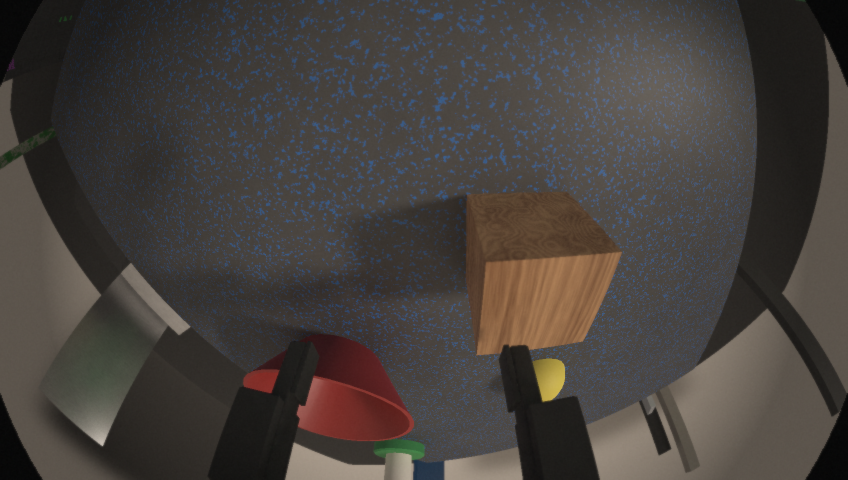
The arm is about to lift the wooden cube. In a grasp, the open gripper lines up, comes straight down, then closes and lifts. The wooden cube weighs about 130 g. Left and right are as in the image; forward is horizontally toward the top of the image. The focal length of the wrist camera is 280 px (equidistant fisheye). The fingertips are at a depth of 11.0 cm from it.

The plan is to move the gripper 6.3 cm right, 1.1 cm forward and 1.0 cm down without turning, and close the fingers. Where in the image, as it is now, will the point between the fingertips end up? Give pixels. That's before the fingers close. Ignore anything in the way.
(550, 315)

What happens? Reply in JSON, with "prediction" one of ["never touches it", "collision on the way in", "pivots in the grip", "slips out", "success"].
{"prediction": "never touches it"}
